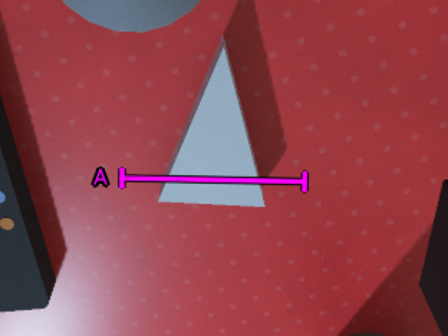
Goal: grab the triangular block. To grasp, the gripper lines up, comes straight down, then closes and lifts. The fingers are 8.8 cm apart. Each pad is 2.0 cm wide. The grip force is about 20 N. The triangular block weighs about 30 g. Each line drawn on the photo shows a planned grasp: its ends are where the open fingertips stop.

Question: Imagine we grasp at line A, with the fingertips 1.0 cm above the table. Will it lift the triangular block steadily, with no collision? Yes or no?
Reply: Yes
